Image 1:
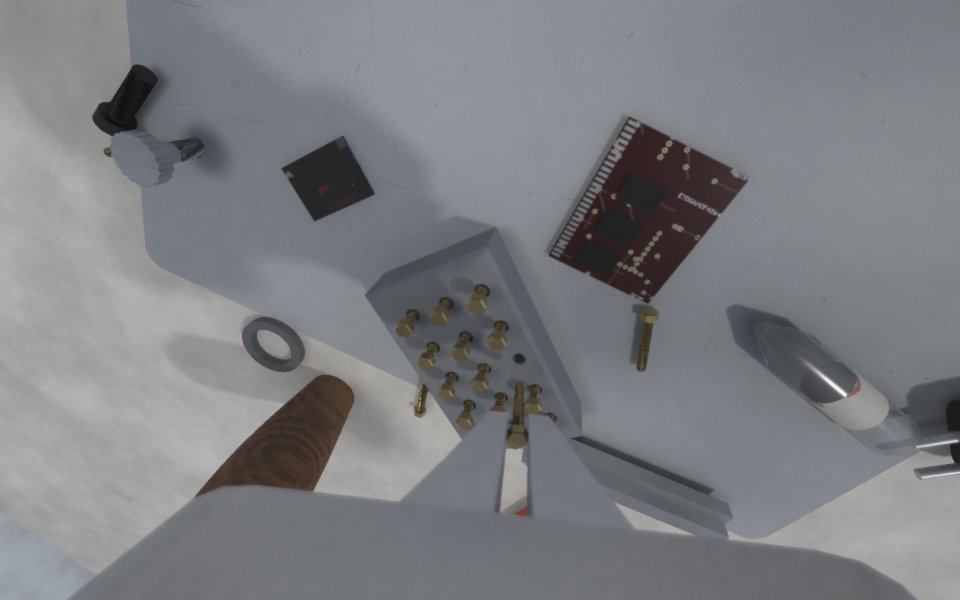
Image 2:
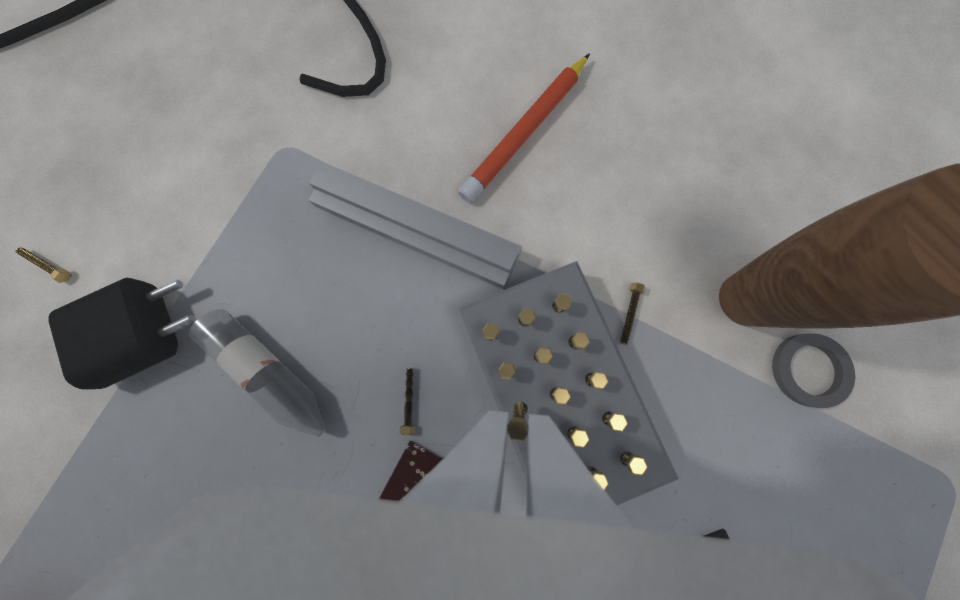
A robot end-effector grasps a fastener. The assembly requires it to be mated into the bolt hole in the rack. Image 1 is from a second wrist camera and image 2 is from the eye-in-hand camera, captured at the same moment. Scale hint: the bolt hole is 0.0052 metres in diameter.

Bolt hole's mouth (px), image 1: (518, 359)
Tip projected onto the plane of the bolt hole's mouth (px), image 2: (517, 404)
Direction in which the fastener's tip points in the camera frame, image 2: [0.11, 0.03, 0.99]
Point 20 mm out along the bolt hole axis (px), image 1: (512, 393)
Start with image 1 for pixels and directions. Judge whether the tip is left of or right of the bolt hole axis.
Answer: Right
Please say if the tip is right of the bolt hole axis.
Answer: Yes
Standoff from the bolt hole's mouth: 13.5 mm
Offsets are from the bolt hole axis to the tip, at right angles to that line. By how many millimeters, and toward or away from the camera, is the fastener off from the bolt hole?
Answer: 1.6 mm away from the camera.
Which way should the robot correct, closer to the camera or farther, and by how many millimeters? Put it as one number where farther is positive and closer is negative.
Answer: -1.6 mm
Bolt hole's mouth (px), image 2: (521, 409)
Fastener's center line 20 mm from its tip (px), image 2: (518, 421)
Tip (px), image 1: (520, 385)
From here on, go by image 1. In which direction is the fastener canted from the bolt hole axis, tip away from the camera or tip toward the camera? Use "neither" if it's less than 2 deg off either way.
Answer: Away
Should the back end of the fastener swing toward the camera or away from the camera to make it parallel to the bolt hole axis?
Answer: Away
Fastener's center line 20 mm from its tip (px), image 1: (518, 419)
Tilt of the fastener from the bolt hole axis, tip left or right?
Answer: Left
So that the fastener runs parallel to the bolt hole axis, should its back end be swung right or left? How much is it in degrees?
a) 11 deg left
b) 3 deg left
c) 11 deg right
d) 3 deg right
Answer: b
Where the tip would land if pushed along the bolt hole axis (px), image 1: (523, 363)
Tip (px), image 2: (519, 407)
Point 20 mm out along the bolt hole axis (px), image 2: (526, 414)
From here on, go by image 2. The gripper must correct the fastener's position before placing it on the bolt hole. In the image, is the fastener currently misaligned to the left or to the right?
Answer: To the left
